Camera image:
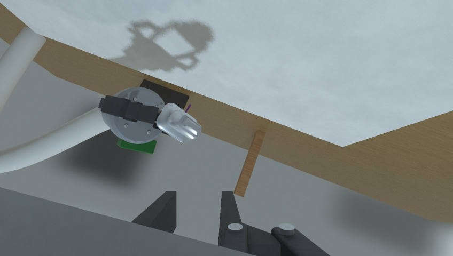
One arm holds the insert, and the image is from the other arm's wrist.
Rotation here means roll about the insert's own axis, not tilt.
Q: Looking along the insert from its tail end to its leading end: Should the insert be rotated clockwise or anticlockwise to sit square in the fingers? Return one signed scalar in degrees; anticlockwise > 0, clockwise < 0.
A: -15
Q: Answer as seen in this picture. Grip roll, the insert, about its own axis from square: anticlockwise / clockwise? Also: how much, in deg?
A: clockwise, 15°
